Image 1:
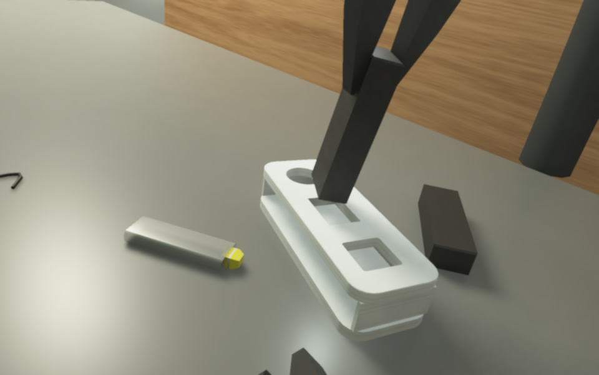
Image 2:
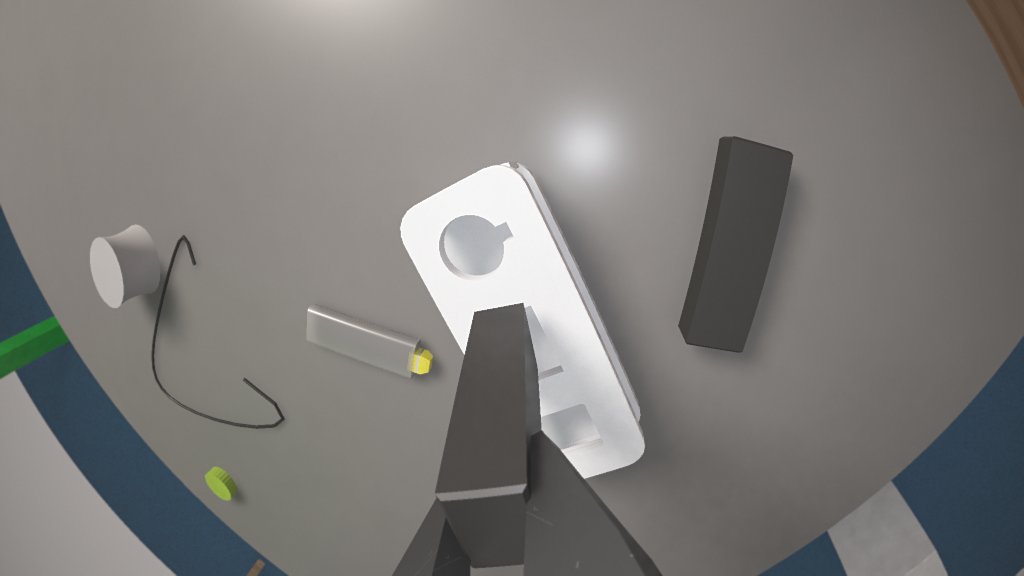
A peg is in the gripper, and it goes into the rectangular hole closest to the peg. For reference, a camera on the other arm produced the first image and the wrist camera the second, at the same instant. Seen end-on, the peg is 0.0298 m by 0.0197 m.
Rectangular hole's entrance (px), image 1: (333, 209)
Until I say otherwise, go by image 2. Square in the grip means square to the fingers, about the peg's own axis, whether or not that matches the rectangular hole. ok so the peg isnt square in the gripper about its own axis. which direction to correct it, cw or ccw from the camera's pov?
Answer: ccw
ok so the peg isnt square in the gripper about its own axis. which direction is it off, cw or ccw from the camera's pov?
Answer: cw
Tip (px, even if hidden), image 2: (506, 338)
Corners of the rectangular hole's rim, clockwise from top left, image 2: (481, 325), (530, 305), (563, 371), (516, 388)
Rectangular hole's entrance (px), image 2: (523, 348)
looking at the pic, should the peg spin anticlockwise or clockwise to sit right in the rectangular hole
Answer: anticlockwise
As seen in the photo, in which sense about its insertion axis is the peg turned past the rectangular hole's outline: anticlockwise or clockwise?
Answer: clockwise
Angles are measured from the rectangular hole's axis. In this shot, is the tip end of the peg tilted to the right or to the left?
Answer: It's tilted to the left.
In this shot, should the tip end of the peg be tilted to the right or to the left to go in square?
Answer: It should be tilted to the right.
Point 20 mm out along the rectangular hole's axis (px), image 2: (515, 371)
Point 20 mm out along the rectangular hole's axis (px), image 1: (338, 183)
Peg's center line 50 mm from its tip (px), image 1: (353, 124)
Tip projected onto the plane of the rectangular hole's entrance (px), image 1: (325, 201)
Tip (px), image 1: (327, 189)
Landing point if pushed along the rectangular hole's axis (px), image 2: (510, 329)
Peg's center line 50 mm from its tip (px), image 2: (502, 415)
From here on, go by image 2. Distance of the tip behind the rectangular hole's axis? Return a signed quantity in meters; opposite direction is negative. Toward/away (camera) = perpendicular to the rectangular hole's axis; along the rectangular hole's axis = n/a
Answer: -0.007
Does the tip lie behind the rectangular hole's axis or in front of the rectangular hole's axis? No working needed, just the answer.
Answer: In front
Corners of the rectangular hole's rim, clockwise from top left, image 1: (307, 198), (336, 195), (360, 221), (329, 225)
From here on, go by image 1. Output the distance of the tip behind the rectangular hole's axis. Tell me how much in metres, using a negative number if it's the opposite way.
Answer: 0.008
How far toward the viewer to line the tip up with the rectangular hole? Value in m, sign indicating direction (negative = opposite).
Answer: 0.008
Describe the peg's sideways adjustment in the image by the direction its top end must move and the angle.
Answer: Left, 9°
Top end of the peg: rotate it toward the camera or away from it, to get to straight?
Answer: Away
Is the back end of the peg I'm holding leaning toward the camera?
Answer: Yes.
